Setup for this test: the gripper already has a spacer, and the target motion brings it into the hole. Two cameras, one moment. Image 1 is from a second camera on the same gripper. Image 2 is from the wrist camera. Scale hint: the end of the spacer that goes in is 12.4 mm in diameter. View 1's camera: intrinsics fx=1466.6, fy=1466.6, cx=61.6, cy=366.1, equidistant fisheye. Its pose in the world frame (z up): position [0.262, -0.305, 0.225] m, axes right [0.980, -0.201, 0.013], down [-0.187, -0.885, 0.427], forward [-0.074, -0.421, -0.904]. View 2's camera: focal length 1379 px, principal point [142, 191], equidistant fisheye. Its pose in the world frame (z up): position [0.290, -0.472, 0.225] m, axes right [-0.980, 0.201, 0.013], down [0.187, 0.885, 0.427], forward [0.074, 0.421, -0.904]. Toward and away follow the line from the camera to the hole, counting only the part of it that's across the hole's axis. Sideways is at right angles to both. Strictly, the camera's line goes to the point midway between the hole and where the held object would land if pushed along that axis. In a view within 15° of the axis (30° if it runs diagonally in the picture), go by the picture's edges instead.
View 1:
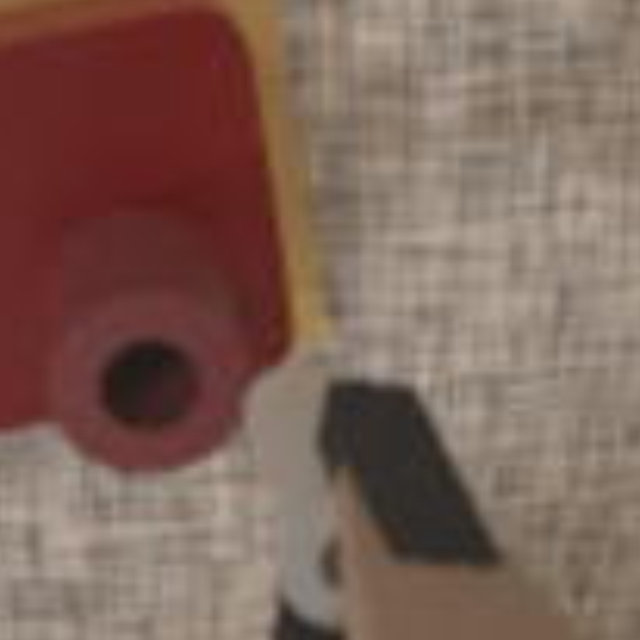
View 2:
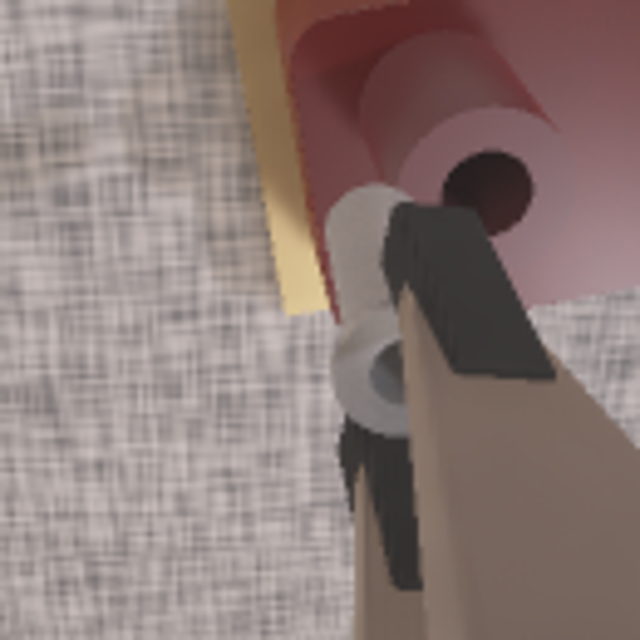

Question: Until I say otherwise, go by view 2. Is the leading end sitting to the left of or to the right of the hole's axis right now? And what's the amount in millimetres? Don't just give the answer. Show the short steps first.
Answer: Leading end at [373, 228], hole at [487, 194]
Gap along the axis ≈ 8.0 mm
Pushed straight in, it lands at [363, 201]
Its miss has a component of 115.3 px left
Scale that way ≈ 7.45 px/mm
Offset = 115.3 / 7.45 = 15.5 mm
=> left, 15.5 mm
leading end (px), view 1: [295, 409]
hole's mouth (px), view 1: [150, 387]
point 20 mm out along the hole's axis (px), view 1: [162, 465]
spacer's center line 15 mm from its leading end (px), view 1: [321, 469]
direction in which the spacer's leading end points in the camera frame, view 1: [-0.06, -0.42, 0.90]
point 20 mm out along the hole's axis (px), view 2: [525, 265]
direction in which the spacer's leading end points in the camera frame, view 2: [0.03, -0.43, 0.90]
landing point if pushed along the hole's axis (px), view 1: [285, 380]

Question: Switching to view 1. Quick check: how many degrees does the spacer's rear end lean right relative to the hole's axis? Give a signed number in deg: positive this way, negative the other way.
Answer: 3
